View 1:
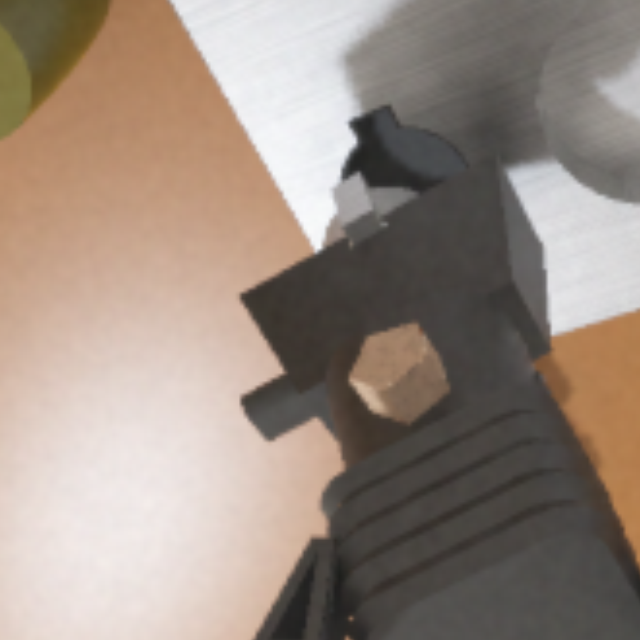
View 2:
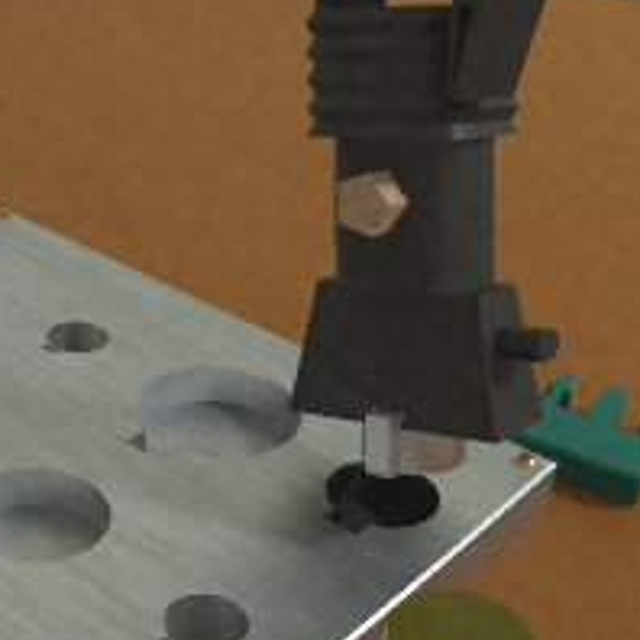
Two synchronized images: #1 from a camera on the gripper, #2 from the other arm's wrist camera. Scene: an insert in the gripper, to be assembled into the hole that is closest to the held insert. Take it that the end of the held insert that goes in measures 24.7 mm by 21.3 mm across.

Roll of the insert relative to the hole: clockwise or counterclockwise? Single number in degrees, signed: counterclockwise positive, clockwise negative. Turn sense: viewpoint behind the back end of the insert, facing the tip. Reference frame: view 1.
1

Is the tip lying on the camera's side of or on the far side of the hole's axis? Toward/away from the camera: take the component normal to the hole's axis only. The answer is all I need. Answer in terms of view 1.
far side

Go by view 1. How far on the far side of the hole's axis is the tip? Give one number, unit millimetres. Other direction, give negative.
5

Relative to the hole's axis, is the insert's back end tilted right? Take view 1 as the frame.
yes
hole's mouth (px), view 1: [407, 191]
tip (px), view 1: [383, 240]
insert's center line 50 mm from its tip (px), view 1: [447, 433]
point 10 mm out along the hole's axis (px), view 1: [400, 221]
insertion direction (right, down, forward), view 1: [0.08, -0.69, 0.72]
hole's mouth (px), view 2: [382, 493]
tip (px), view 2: [414, 459]
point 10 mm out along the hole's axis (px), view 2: [389, 452]
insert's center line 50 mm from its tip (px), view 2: [415, 211]
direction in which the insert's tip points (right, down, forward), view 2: [0.02, 0.99, 0.15]
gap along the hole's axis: 9 mm
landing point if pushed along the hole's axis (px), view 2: [407, 497]
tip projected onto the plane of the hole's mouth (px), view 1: [390, 211]
